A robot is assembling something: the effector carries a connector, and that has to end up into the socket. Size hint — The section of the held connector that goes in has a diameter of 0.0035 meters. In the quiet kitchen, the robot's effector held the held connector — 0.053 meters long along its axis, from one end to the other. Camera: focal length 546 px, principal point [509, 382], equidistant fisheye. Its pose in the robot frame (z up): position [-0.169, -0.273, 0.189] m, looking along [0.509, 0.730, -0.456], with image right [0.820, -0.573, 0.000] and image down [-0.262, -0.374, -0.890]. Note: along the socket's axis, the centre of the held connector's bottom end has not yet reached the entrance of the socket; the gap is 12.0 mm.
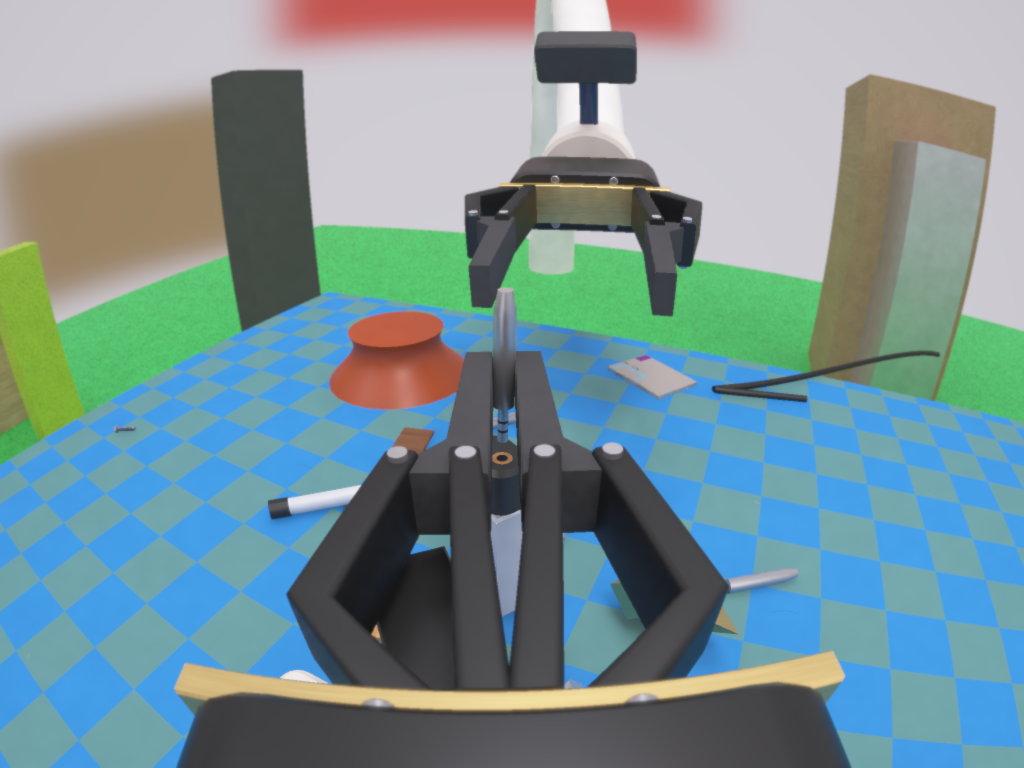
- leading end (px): [502, 441]
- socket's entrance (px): [502, 458]
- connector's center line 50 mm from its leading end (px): [505, 298]
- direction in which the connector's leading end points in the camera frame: [-0.02, 0.89, 0.46]
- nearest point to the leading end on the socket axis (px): [501, 429]
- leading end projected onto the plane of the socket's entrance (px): [502, 470]
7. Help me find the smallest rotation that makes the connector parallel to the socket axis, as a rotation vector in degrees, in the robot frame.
[-1, -1, 0]
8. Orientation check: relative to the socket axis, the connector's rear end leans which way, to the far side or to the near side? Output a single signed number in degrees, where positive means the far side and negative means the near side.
0
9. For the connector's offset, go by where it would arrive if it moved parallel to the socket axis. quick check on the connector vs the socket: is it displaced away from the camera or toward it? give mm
toward the camera, 7 mm
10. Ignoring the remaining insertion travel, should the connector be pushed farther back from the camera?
Yes.
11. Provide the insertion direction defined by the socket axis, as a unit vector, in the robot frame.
[0.00, 0.00, -1.00]
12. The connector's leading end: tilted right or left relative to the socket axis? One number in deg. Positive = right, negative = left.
-1
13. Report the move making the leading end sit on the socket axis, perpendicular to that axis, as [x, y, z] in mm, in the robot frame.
[3.9, 6.1, 0.0]
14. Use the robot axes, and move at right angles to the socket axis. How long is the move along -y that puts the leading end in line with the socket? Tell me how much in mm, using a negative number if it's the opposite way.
-6
